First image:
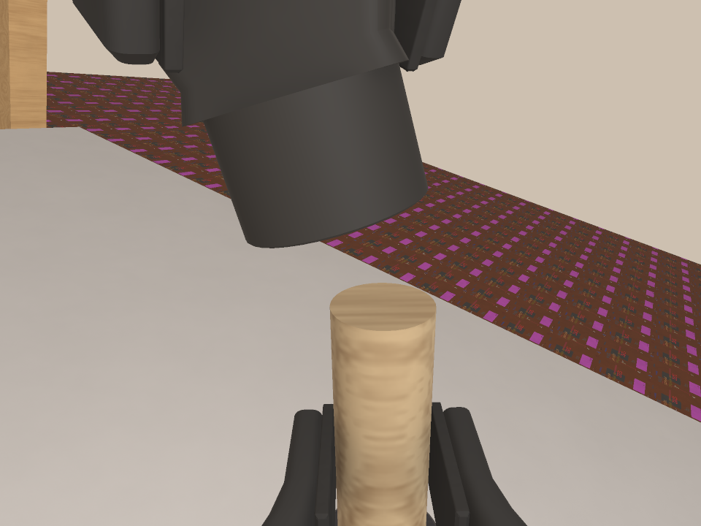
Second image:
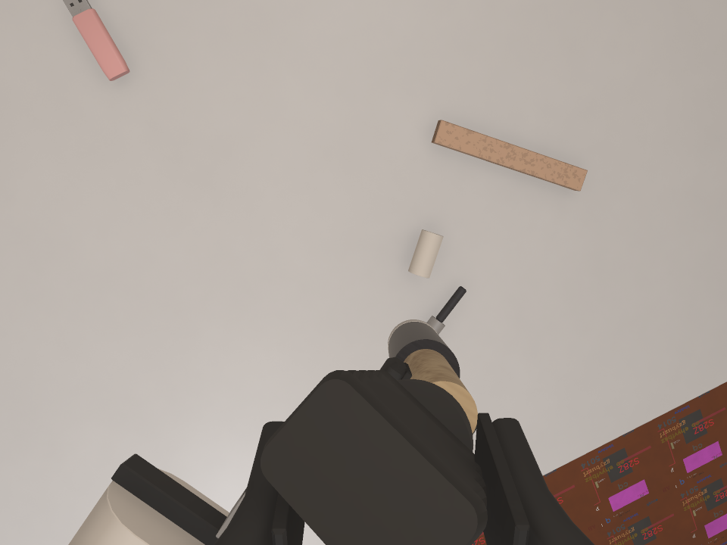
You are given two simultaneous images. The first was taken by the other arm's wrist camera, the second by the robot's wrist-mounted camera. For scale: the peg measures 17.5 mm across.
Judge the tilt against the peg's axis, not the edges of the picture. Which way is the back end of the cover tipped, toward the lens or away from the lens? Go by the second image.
Toward the lens
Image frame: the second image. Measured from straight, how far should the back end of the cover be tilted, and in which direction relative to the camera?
13.4°, away from the camera
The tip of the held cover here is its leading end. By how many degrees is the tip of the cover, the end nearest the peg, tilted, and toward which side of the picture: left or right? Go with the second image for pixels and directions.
6.7° to the right
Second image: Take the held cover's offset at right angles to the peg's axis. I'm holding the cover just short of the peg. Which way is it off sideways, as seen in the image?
Left.
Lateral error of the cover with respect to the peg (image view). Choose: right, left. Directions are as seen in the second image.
Left
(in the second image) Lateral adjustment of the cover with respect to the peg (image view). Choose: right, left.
Right
